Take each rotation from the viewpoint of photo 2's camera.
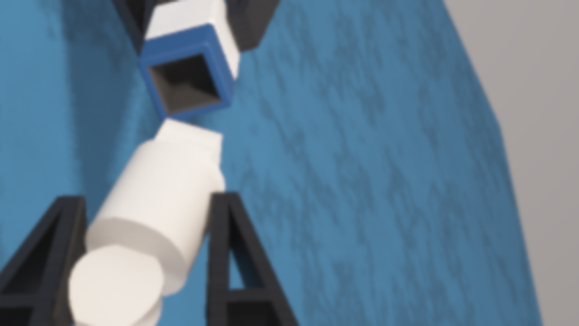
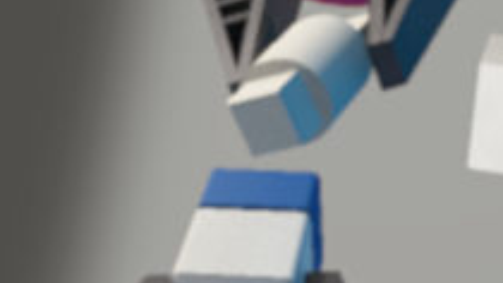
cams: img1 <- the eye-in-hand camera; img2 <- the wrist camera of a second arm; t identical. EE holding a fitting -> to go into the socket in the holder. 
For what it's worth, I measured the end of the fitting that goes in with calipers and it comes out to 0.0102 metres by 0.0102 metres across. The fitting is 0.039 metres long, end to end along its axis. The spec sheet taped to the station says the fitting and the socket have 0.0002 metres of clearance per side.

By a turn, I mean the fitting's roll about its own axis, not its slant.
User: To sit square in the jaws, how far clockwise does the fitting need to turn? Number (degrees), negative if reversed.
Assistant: 6
